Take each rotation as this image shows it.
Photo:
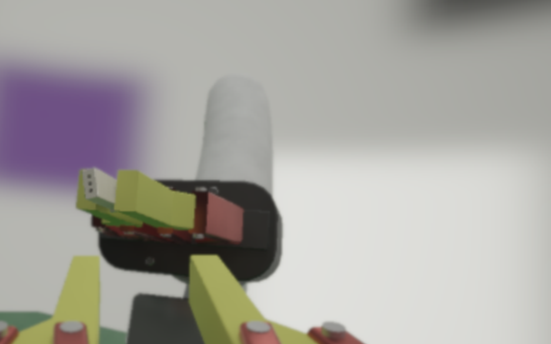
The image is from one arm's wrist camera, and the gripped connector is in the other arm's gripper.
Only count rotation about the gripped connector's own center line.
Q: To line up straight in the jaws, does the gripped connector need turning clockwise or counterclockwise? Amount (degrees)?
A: Clockwise, 14°
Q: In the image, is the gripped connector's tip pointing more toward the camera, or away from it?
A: Toward
